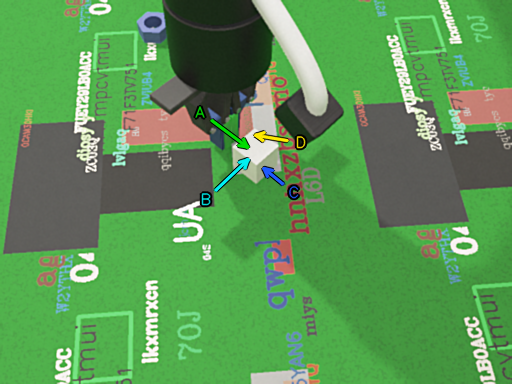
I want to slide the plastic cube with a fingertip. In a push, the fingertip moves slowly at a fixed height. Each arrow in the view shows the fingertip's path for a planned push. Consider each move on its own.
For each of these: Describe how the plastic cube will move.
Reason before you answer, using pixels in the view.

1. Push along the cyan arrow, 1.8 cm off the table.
Center of mass: (255, 156)
Path: (215, 190) to (247, 159)
The line of the push goes through the center of mass.
That leaves almost no lever to turn it.
Answer: It slides along with almost no turn.

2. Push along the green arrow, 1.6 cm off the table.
Center of mass: (255, 156)
Path: (212, 120) to (247, 147)
The line of the push goes through the center of mass.
That leaves almost no lever to turn it.
Answer: It slides along with almost no turn.
